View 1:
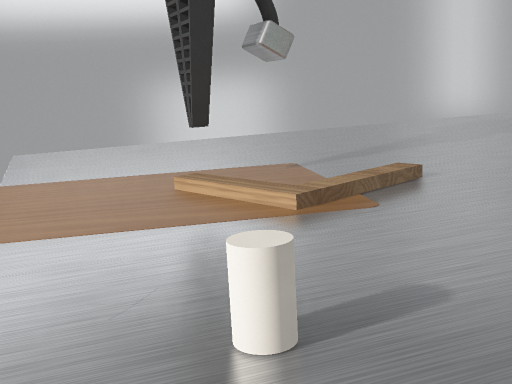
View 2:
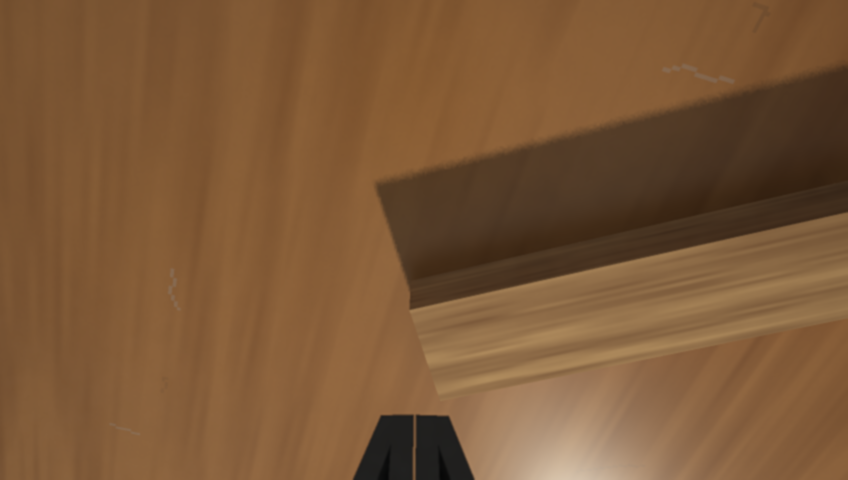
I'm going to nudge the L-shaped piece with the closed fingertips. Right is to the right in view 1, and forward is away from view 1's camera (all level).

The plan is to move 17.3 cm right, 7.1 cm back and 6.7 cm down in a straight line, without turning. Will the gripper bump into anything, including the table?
Yes
